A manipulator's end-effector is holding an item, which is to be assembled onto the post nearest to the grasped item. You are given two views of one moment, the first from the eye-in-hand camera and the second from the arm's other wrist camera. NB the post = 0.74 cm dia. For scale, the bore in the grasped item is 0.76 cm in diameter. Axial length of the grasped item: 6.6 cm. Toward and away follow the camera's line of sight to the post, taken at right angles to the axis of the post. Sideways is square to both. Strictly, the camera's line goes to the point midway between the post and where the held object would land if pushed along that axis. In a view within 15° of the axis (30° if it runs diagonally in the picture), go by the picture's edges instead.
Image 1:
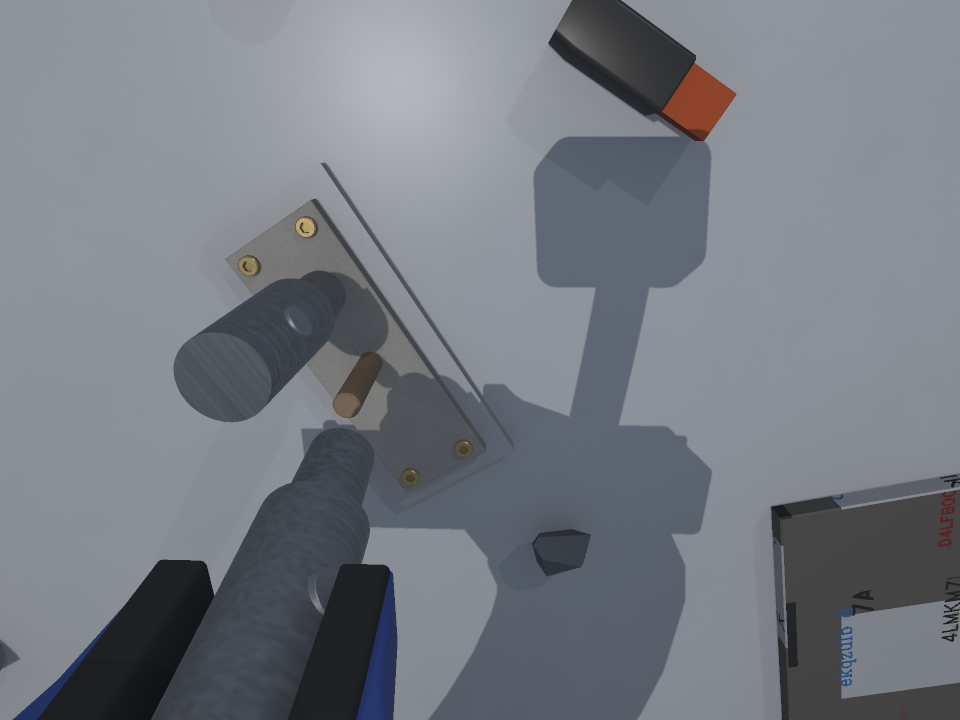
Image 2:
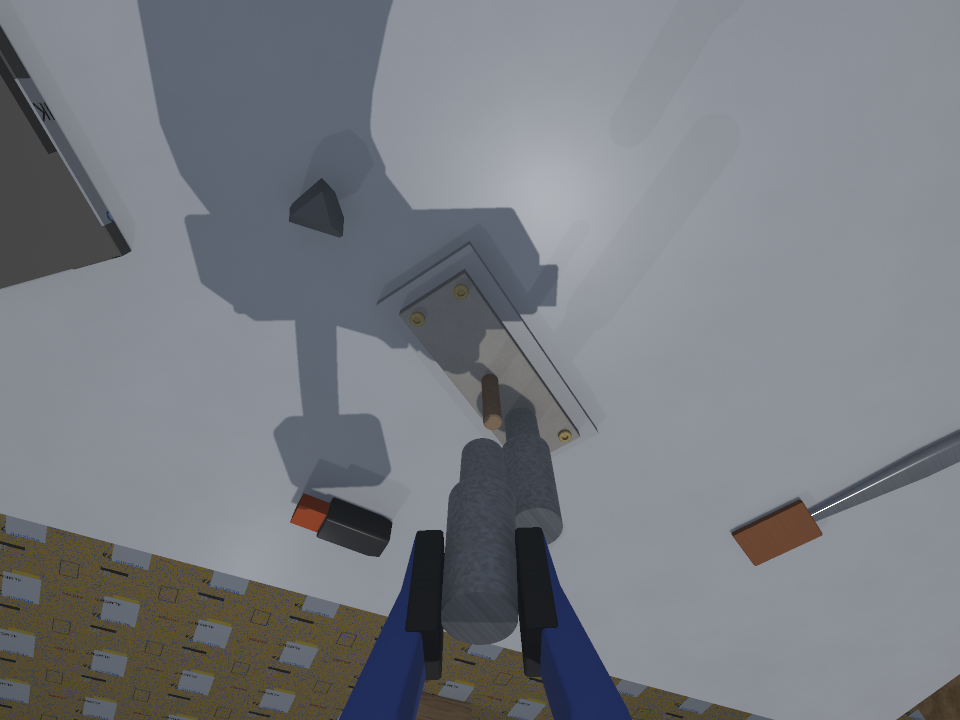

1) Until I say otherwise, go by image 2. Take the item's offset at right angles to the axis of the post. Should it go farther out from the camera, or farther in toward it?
Farther out from the camera, 1.9 mm.
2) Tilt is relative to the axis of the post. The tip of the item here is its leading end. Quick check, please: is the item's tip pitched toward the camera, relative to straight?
No
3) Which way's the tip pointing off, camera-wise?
Away from the camera.
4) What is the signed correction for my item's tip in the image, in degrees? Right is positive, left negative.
-2.0°
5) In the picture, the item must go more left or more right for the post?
More right
